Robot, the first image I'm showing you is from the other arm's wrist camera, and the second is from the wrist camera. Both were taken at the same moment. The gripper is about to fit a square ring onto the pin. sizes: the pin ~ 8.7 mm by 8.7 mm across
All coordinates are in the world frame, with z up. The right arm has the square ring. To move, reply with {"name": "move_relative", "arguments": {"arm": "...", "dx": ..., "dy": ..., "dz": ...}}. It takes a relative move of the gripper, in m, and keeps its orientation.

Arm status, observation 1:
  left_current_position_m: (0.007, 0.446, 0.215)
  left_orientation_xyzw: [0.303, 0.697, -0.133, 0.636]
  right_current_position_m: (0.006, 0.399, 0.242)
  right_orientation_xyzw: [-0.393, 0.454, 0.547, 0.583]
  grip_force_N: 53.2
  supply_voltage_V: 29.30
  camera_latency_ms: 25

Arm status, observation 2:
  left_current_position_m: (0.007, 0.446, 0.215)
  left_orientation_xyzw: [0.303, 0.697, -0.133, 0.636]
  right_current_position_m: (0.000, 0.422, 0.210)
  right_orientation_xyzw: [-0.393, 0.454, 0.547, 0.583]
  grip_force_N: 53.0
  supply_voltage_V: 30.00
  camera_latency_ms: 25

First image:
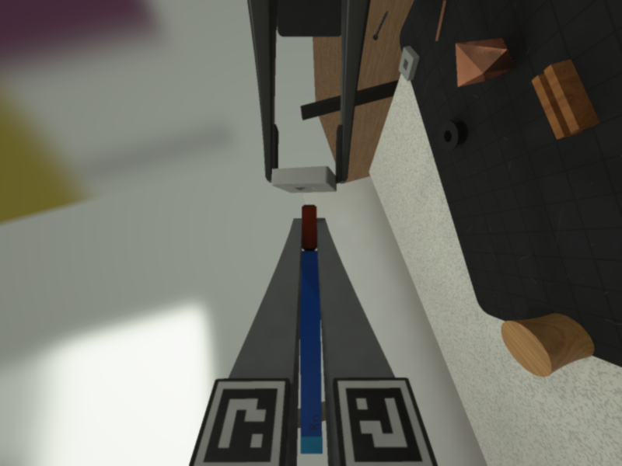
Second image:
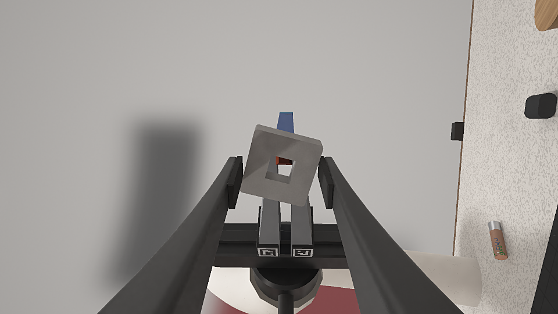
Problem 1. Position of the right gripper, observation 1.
(0.006, 0.399, 0.242)
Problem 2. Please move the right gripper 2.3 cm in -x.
{"name": "move_relative", "arguments": {"arm": "right", "dx": -0.023, "dy": 0.000, "dz": 0.000}}
